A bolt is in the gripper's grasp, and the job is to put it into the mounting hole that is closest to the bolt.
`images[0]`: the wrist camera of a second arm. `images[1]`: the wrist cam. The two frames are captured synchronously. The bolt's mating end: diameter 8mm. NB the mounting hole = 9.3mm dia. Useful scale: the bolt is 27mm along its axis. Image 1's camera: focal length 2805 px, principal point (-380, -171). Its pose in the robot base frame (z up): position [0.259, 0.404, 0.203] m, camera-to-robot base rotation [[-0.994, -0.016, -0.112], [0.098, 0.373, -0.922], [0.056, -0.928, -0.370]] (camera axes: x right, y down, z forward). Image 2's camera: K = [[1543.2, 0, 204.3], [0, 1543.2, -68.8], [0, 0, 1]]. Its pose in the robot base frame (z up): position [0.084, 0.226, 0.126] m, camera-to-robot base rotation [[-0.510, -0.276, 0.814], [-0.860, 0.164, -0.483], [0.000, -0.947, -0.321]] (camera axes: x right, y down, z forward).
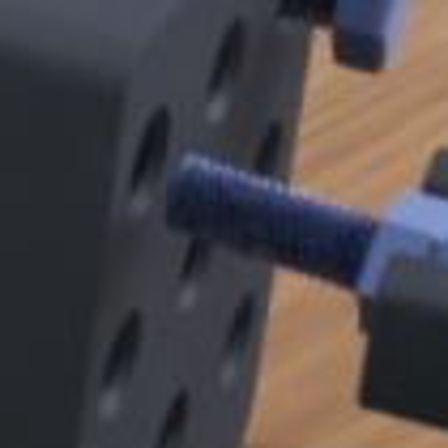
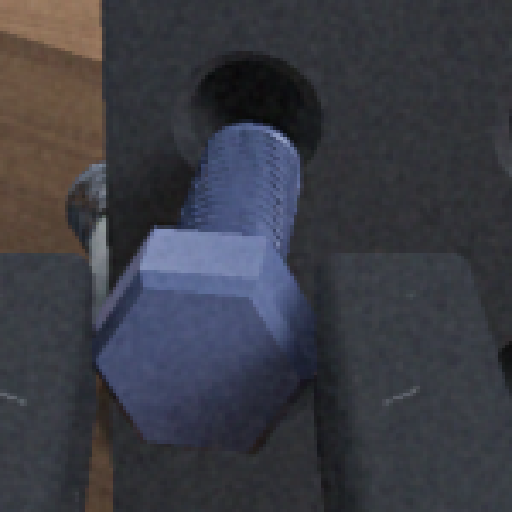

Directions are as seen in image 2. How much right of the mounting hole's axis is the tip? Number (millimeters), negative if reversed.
+0.6

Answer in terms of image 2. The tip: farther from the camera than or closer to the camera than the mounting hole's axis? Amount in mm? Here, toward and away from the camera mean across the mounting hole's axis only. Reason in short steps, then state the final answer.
Image 2: tip at (251, 167), mounting hole at (246, 121)
Image 1: tip at (178, 191), mounting hole at (149, 163)
Let g be the gap along the axis, d the offset away from image 2's camera, and s the offset to the right in image 2
s ≈ 0.6 mm
In image 2 it looks 3.5 mm out along the axis: 0.44 g + 0.9 d - 0.01 s = 3.5
In image 1 it looks 3.4 mm out along the axis: 0.97 g + 0.1 d + 0.21 s = 3.4
Solving: g = 3.1 mm, d = 2.4 mm
Final answer: farther, 2.4 mm

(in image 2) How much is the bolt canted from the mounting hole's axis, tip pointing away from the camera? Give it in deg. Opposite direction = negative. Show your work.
If it were straight, the bolt would be seen about 27° from end-on
It's seen about 28° from end-on
Its rear end leans 28 - 27 = 1° farther from the camera, so its tip points closer to the camera
Final answer: -1

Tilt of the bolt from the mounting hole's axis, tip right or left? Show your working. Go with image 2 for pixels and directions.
Tip at (251, 167)
20 mm back along its center line: (212, 311)
If it were straight, that would be at (239, 312)
The difference has a component of 26.3 px left
At about 15.58 px/mm, that's 26.3 / 15.58 = 1.7 mm
Its rear end leans asin(1.7 / 20) = 5° that way, so its tip points right
Final answer: right
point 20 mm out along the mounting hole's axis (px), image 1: (350, 221)
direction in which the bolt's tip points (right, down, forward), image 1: [-0.83, -0.25, 0.50]
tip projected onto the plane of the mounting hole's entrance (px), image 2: (252, 149)
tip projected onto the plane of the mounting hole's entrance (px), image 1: (147, 182)

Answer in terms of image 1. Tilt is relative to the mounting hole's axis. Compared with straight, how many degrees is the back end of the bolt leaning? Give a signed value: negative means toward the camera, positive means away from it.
-4°

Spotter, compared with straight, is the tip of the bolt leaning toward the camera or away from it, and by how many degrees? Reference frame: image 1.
Away from the camera, 4°
